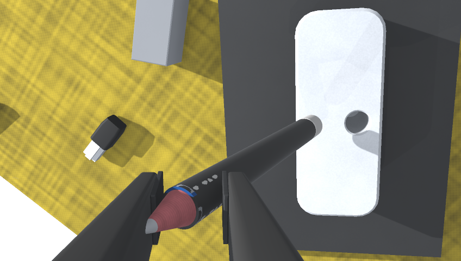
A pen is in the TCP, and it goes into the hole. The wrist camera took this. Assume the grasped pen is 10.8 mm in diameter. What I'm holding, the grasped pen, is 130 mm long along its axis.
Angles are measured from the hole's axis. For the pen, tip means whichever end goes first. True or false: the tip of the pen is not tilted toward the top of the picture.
True
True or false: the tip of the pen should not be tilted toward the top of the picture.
False
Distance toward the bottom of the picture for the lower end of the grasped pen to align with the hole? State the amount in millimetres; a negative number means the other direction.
+1
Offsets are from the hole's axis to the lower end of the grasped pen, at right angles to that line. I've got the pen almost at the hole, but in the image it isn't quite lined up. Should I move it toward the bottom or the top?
bottom
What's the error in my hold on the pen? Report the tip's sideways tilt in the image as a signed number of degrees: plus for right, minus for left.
16.6°
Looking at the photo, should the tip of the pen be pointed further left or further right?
It should be pointed further left.
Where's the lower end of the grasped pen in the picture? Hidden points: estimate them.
[312, 125]
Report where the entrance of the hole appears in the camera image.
[357, 122]
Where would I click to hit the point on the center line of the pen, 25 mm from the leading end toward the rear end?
[296, 135]
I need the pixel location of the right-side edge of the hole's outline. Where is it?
[370, 123]
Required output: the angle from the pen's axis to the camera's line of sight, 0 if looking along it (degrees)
18.7°
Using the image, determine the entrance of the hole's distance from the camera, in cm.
21.7 cm
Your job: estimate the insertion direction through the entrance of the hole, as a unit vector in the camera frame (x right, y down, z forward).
[0.18, -0.25, 0.95]
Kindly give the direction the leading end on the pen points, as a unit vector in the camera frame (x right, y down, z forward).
[0.45, -0.18, 0.87]
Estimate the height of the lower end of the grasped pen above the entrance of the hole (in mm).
15 mm
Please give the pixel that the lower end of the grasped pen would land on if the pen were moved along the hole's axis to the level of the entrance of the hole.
[311, 118]
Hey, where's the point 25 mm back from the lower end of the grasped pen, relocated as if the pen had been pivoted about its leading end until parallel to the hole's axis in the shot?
[312, 139]
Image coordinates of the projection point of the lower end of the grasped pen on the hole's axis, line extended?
[361, 130]
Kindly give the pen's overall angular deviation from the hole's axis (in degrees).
16.9°
